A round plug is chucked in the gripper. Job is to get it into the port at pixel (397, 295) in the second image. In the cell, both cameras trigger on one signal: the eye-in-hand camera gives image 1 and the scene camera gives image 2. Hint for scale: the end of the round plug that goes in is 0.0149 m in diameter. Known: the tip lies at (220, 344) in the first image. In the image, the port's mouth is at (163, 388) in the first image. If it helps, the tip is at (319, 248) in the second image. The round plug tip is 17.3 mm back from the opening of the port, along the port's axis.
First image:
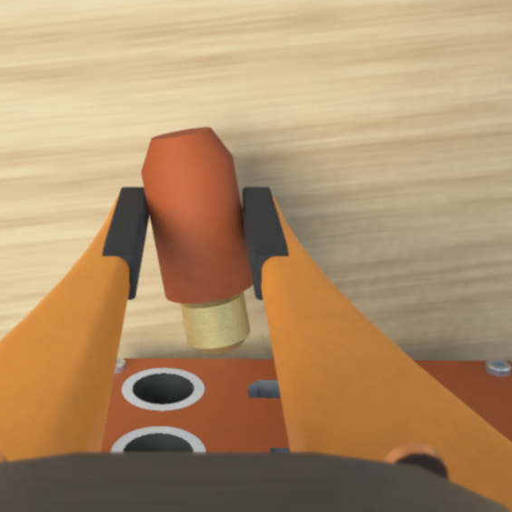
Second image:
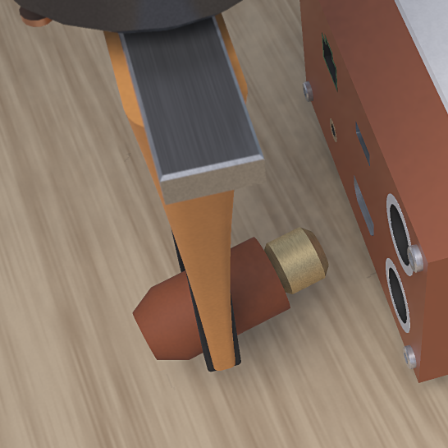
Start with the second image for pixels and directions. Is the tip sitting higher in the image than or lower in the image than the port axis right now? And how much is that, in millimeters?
17 mm higher
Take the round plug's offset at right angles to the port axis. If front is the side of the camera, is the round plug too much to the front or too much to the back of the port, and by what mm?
Too much to the front, 1 mm.
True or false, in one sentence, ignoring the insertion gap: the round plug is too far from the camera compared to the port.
False, it is not too far from the camera.
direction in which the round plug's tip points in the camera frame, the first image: [0.18, 0.97, 0.16]
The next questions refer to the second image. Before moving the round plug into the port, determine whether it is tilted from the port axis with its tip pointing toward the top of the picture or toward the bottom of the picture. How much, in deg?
12 deg up
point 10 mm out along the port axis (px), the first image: (163, 351)
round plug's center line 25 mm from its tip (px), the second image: (233, 291)
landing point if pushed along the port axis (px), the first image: (219, 411)
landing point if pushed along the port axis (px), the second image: (382, 232)
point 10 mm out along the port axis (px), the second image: (361, 305)
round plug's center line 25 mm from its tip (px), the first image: (201, 241)
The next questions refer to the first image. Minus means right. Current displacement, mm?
-14 mm
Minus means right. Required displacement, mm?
14 mm
